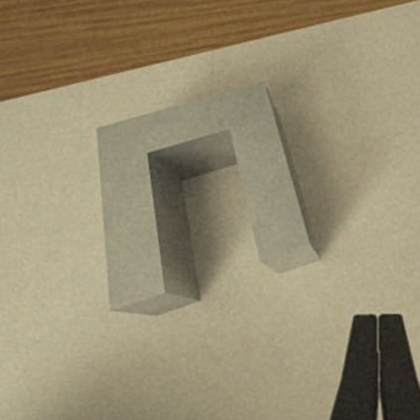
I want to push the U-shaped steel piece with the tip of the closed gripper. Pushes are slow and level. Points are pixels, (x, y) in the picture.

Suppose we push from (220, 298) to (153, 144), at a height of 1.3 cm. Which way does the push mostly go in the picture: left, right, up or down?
up

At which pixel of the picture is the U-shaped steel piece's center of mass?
(209, 184)

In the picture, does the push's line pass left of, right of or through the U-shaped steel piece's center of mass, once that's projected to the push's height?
Left of it

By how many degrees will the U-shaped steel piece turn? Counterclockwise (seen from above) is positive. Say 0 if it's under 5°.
-40
